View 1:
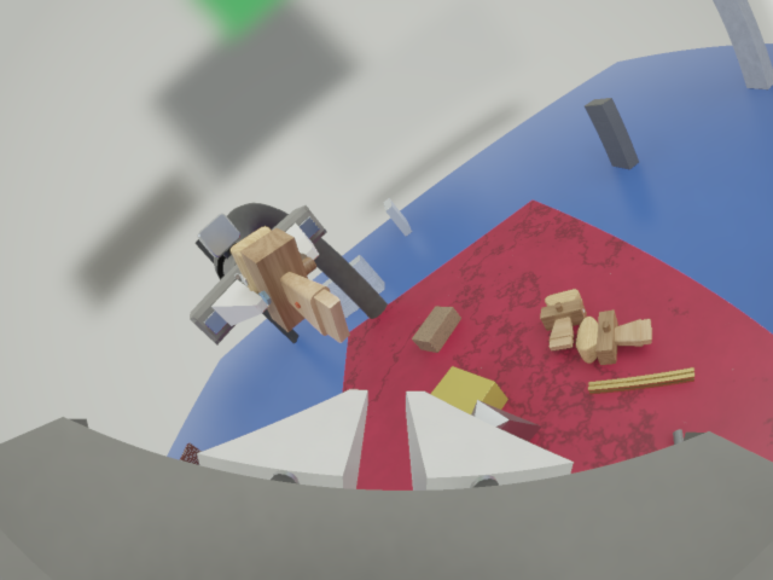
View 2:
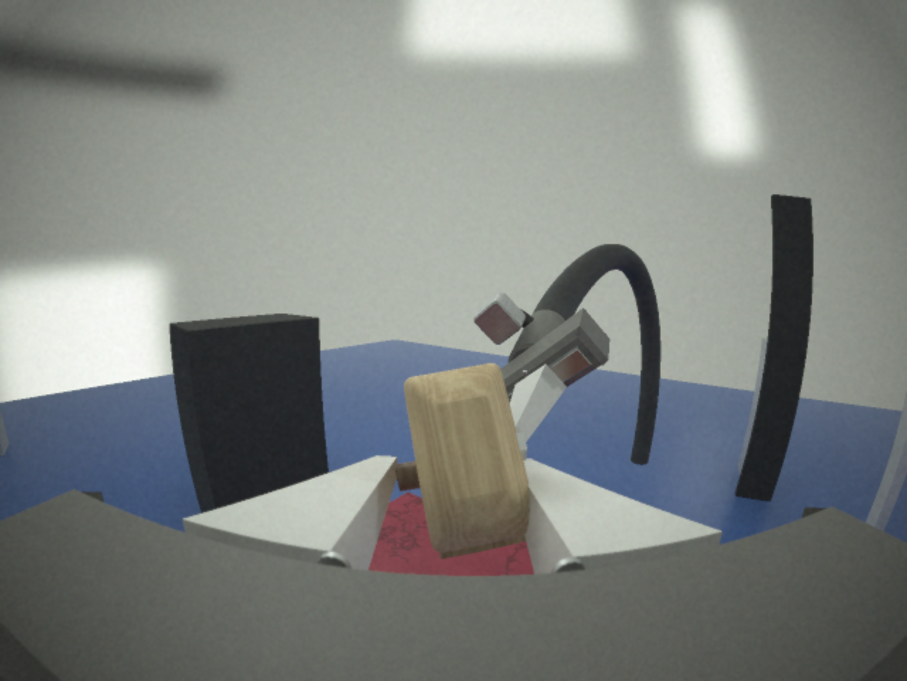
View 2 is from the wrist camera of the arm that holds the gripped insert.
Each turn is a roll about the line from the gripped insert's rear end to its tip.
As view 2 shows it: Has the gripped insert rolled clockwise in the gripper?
No
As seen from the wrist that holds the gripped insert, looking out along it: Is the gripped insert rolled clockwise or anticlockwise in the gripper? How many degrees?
12° anticlockwise
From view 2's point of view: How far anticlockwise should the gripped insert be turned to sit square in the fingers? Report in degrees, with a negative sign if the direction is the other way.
-12
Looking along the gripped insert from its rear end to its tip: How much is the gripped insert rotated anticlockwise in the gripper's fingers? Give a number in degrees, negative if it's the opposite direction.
12
